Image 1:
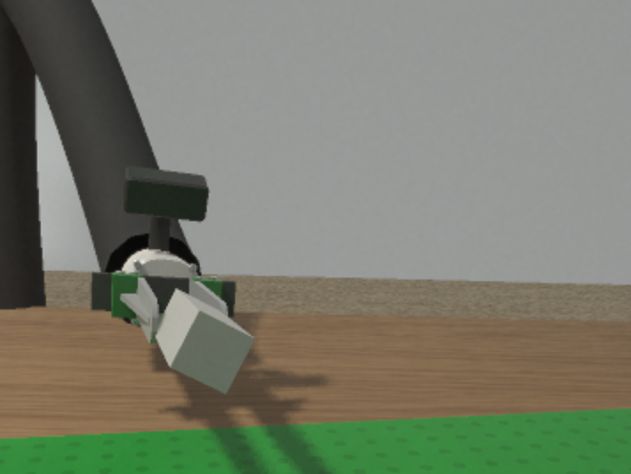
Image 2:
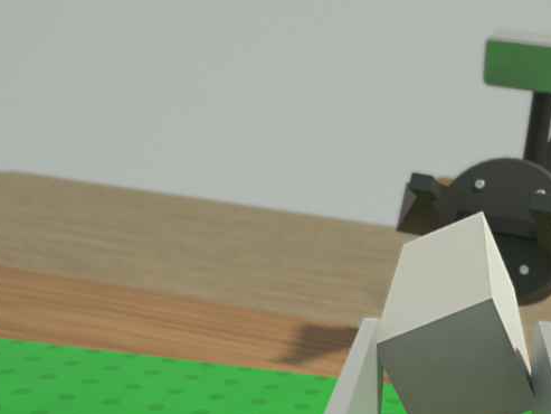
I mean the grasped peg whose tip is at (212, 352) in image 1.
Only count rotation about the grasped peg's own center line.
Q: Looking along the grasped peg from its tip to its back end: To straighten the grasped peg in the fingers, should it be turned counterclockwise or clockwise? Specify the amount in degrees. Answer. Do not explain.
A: 24 deg counterclockwise
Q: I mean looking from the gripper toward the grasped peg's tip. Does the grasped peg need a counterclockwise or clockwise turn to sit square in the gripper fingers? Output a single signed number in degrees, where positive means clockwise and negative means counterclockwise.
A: 24
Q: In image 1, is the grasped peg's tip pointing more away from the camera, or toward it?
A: toward
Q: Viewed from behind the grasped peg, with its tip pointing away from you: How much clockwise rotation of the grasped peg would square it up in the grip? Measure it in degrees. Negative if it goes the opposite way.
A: 24
